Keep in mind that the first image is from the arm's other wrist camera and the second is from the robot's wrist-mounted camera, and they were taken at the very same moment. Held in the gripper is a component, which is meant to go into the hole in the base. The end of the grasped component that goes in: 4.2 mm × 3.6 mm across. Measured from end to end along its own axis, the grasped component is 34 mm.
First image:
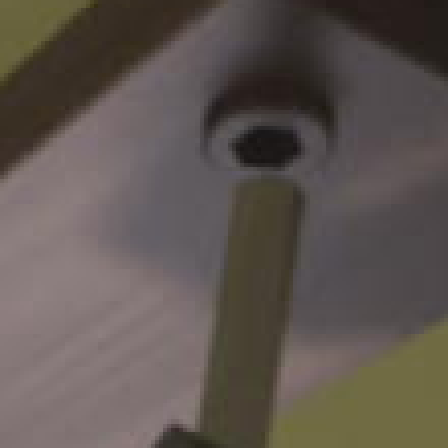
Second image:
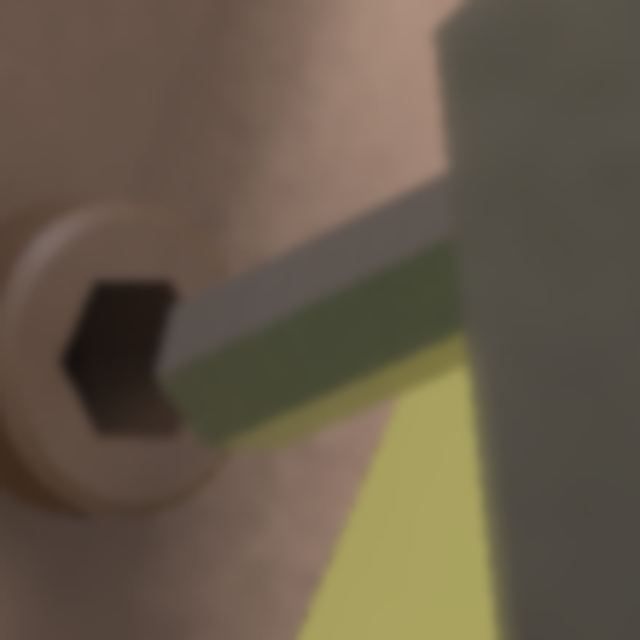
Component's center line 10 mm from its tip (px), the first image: (247, 336)
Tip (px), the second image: (219, 381)
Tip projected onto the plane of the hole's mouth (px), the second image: (126, 378)
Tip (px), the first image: (271, 186)
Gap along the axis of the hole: 4 mm
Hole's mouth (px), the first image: (267, 148)
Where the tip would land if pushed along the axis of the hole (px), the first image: (273, 143)
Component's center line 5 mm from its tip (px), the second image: (352, 318)
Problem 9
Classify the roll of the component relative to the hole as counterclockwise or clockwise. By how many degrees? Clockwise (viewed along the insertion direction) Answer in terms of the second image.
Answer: 1.4° clockwise
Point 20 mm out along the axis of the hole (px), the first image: (253, 403)
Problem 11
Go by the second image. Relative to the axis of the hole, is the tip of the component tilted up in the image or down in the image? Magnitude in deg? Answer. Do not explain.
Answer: 18.5° down
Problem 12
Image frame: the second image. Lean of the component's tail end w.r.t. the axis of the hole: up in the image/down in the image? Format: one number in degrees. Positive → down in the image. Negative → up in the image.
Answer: -18.5
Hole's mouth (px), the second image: (135, 359)
